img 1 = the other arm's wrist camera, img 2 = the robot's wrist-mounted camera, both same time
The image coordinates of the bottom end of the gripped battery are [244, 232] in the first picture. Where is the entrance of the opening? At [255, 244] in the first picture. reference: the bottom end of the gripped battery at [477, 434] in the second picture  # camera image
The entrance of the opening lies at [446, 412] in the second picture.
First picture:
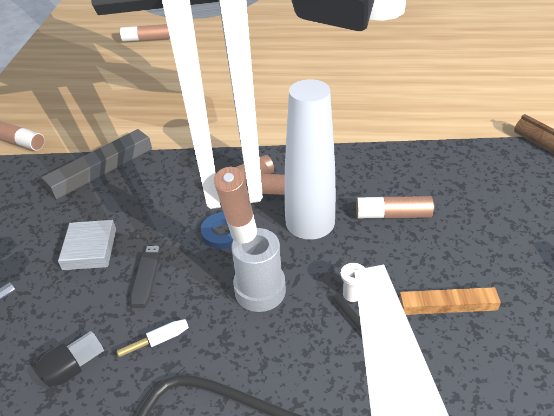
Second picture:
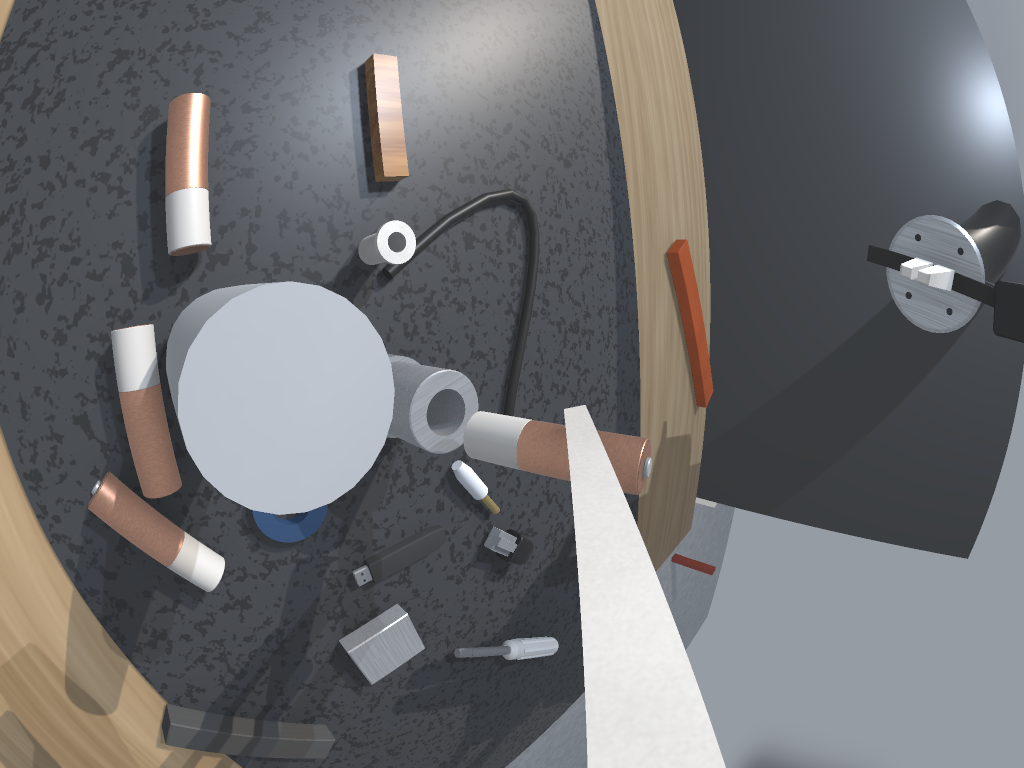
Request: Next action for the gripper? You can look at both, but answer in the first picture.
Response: Tilt the gripped battery's rear end 4 degrees to the right and 13 degrees away from the viewer, pivoting on its tip. Move the gripped battery 5.4 mm to the right and 0.9 mm away from the viewer. Then push it straight in.
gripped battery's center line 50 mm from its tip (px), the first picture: [228, 178]
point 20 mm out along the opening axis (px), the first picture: [252, 219]
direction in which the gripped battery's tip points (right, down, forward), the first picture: [0.09, 0.53, 0.84]
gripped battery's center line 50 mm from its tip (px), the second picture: [644, 467]
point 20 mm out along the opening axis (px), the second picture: [489, 425]
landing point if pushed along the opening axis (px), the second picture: [453, 426]
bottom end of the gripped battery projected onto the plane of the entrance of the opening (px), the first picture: [245, 247]

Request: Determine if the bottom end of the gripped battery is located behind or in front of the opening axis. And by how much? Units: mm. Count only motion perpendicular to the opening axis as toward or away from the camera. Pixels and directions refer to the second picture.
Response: behind, 4.2 mm

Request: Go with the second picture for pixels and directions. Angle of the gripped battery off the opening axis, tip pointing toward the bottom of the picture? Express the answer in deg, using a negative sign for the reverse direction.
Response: 5

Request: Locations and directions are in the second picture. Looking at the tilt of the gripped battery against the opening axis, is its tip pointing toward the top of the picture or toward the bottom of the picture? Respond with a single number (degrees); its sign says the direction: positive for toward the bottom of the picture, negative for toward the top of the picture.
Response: 5
